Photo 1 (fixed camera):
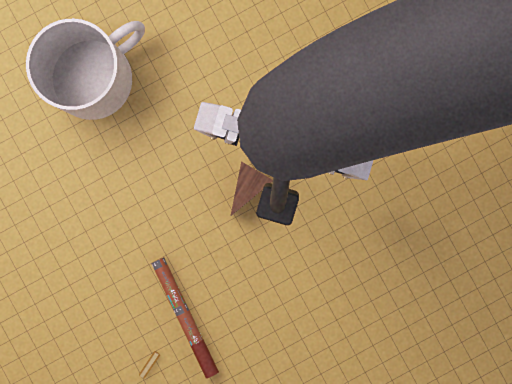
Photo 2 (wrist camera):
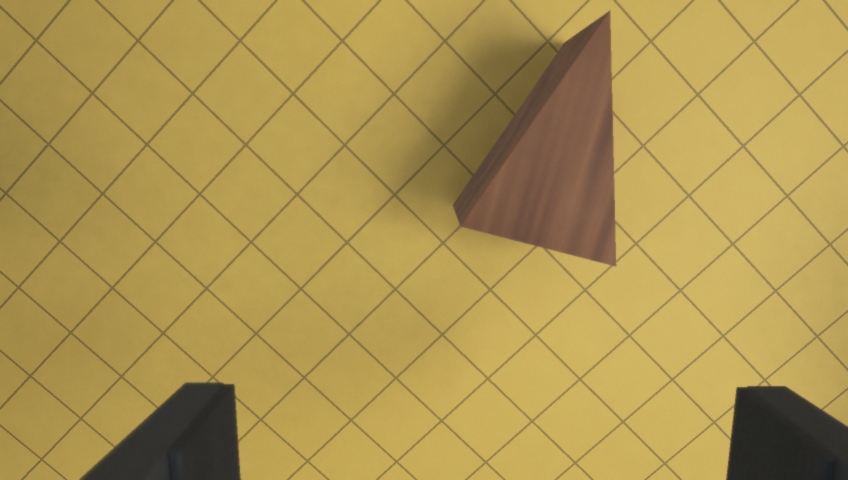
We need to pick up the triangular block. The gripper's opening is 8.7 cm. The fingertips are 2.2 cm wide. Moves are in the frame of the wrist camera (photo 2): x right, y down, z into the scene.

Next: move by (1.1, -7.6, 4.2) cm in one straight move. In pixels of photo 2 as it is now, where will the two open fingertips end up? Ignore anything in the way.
(335, 83) and (679, 84)

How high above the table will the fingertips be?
3.1 cm

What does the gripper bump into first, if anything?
Nothing

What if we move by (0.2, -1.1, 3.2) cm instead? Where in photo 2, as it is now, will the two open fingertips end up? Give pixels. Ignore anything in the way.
(291, 345) and (661, 348)
